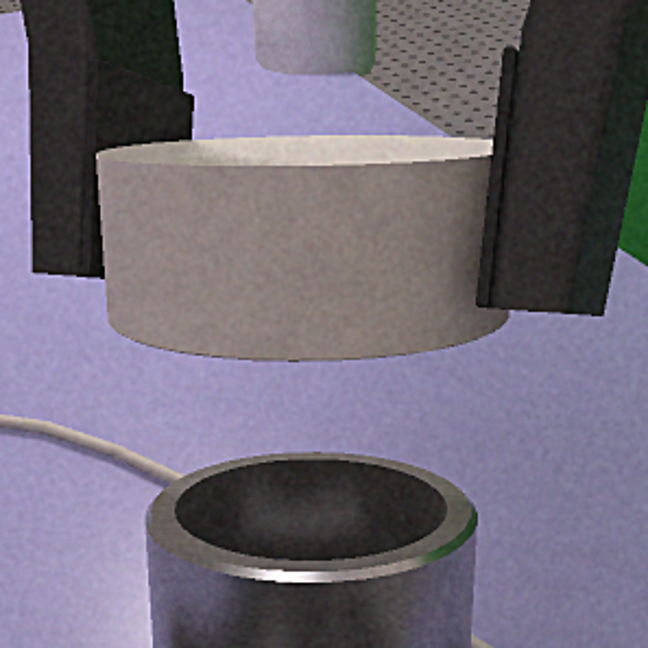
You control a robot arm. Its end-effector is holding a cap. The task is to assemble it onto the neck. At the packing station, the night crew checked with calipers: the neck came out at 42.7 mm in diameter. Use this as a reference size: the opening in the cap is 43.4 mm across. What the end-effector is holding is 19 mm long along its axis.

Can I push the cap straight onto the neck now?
Yes. It's lined up and straight, so slide it straight on.

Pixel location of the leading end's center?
(307, 312)

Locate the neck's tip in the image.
(310, 504)

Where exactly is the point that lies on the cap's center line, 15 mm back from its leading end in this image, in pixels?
(306, 184)

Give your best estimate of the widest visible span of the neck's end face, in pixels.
319 px

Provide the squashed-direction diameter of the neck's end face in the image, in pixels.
119 px

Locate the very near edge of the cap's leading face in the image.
(307, 362)

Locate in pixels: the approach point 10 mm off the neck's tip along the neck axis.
(309, 430)

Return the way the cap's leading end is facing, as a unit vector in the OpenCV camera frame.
[0.02, 0.93, 0.36]

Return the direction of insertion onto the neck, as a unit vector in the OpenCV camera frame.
[0.02, 0.93, 0.36]

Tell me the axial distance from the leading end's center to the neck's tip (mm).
25 mm

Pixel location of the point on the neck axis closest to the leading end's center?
(309, 312)

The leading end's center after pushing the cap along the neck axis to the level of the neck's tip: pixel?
(308, 503)

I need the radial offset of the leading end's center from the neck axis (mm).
0 mm
